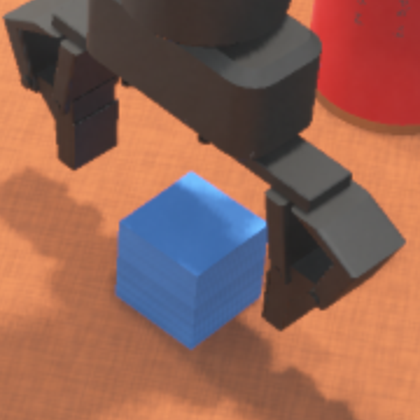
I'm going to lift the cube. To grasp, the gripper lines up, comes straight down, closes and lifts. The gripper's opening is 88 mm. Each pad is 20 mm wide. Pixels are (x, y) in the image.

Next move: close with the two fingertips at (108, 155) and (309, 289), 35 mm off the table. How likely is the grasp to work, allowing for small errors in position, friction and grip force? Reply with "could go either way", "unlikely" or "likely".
could go either way
